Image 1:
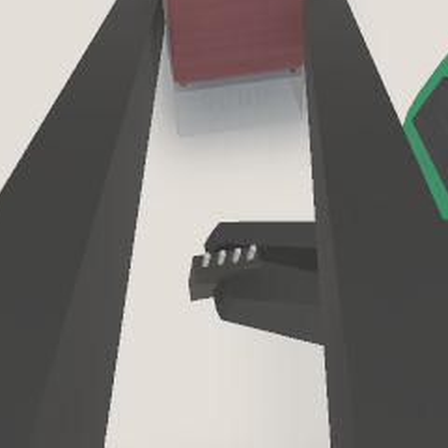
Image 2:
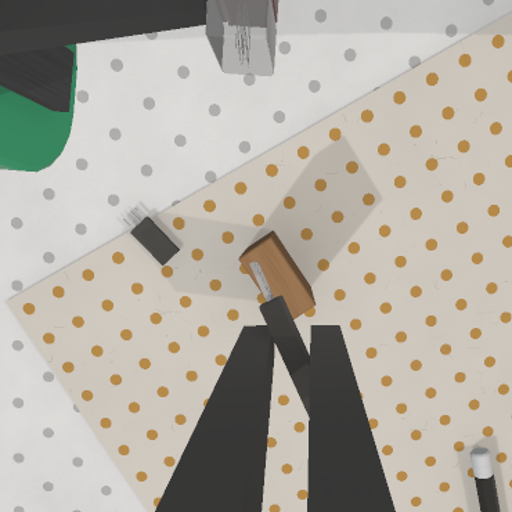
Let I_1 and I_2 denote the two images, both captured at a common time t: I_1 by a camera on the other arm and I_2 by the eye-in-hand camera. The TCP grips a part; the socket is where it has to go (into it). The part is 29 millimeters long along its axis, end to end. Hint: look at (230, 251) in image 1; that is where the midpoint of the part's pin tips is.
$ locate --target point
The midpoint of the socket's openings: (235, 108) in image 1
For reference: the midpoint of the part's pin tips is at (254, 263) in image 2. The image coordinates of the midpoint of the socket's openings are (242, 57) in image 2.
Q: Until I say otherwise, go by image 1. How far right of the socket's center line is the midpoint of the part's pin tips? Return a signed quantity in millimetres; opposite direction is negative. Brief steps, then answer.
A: Tip at (230, 251), socket at (235, 108)
Gap along the axis ≈ 33.0 mm
Pushed straight in, it lands at (224, 91)
Its miss has a component of 10.5 px left
Scale that way ≈ 7.23 px/mm
Offset = 10.5 / 7.23 = 1.5 mm
So: -1.5

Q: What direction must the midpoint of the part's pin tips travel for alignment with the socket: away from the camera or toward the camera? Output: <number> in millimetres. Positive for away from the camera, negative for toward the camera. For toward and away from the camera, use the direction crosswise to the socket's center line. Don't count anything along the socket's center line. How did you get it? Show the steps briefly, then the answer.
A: Image 1: tip at (230, 251), socket at (235, 108)
Image 2: tip at (254, 263), socket at (242, 57)
Let g be the gap along the axis, d the offset away from image 1's camera, and s the offset to the right in image 1
s ≈ -1.5 mm
In image 1 it looks 22.9 mm out along the axis: 0.77 g - 0.64 d - 0.01 s = 22.9
In image 2 it looks 4.0 mm across the axis (right is positive): 0.96 d - 0.29 s = 4.0
Solving: g = 32.8 mm, d = 3.7 mm
So: -3.7

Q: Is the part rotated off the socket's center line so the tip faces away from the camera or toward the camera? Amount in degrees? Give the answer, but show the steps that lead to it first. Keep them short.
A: Tip at (230, 251)
20 mm back along its center line: (221, 277)
If it were straight, that would be at (233, 329)
The difference has a component of 43.8 px away from the camera
At about 4.73 px/mm, that's 43.8 / 4.73 = 9.3 mm
Its tail end leans asin(9.3 / 20) = 28° that way, so its tip points toward the camera
So: 28° toward

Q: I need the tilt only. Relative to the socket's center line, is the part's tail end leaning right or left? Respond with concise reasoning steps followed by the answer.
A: Tip at (230, 251)
20 mm back along its center line: (221, 277)
If it were straight, that would be at (233, 329)
The difference has a component of 10.6 px left
At about 5.6 px/mm, that's 10.6 / 5.6 = 1.9 mm
Its tail end leans asin(1.9 / 20) = 5° that way, so its tip points right
So: left

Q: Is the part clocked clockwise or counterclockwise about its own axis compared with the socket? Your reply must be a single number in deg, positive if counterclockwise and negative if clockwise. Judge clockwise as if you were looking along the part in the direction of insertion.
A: 0
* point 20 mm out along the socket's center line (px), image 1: (238, 212)
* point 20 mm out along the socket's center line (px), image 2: (234, 182)
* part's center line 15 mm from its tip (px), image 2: (290, 344)
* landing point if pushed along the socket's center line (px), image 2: (266, 61)

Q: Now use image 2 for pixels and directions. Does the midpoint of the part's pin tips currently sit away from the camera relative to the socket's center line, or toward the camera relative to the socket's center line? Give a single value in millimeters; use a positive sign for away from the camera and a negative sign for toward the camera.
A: 0.4
